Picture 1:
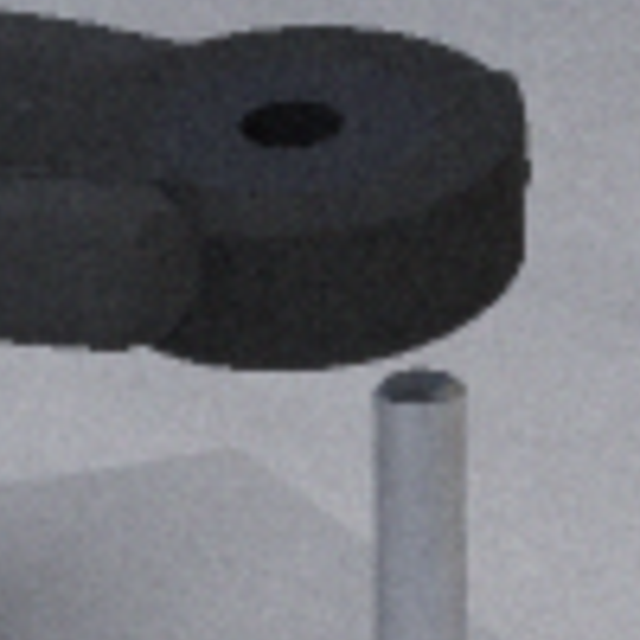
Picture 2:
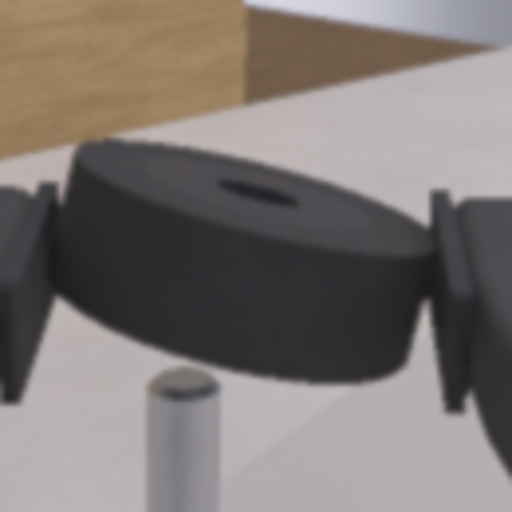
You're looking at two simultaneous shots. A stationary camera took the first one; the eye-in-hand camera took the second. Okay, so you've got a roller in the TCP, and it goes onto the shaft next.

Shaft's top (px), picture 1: (419, 379)
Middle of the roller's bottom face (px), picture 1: (303, 262)
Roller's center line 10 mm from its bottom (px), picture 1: (293, 146)
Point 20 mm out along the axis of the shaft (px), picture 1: (419, 128)
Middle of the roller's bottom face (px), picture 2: (226, 317)
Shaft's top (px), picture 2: (184, 377)
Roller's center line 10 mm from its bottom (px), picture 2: (253, 212)
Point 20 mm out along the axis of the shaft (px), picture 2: (186, 178)
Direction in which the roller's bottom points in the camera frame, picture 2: [-0.25, 0.97, 0.06]
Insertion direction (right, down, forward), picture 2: [-0.03, 0.99, 0.16]
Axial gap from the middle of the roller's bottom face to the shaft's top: 9.2 mm
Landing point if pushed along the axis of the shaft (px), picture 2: (224, 412)
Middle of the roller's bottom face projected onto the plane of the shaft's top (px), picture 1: (304, 376)
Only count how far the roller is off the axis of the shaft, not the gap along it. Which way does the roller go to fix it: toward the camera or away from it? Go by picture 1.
Toward the camera, 1.1 mm.
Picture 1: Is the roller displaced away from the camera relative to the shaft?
Yes
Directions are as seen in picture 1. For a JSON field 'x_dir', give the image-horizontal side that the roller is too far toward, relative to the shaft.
left
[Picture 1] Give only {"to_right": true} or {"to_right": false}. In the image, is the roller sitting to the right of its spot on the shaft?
{"to_right": false}
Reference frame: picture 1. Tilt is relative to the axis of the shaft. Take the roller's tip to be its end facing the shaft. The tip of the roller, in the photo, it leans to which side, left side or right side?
right
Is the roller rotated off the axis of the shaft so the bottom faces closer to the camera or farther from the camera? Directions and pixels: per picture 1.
Farther
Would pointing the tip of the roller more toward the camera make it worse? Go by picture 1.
No
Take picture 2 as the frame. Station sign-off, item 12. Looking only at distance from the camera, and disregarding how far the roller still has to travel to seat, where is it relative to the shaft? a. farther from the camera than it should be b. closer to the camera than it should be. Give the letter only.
b
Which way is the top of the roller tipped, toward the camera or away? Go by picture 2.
away
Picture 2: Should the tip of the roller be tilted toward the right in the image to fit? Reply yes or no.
yes
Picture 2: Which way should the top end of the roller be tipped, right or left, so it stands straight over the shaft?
It should be tipped left.
